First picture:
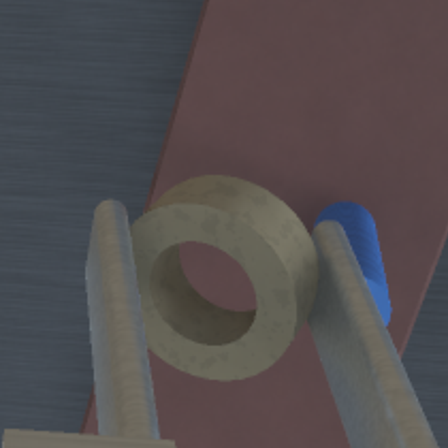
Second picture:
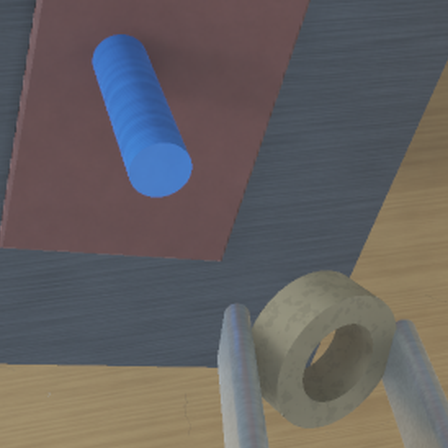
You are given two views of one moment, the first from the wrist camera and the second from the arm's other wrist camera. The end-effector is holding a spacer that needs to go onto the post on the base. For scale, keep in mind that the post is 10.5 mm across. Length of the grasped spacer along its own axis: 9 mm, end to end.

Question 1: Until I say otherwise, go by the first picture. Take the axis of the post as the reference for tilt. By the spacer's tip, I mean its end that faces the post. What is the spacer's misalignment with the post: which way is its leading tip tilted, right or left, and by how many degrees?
Right, 19 degrees

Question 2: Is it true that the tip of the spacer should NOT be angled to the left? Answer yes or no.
no

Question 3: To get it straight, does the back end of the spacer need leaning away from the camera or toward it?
Toward the camera

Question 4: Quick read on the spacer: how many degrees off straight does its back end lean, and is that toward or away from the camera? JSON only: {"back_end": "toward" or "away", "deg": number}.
{"back_end": "away", "deg": 8}

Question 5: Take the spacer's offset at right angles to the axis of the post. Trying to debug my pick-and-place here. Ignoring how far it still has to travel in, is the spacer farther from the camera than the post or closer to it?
Closer

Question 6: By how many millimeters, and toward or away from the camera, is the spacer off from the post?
16.8 mm toward the camera.

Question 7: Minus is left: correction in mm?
16.3 mm

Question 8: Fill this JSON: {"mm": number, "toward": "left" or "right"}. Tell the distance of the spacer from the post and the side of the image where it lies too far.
{"mm": 16.3, "toward": "left"}
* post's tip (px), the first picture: (354, 310)
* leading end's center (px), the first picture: (230, 261)
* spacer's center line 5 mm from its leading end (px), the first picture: (214, 279)
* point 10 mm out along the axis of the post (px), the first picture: (357, 336)
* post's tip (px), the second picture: (160, 170)
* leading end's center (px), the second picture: (303, 335)
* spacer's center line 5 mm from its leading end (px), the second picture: (323, 351)
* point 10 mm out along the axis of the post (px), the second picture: (173, 206)
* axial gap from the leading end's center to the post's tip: 26.9 mm
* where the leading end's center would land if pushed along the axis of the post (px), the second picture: (256, 233)
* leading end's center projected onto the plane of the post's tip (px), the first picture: (239, 199)
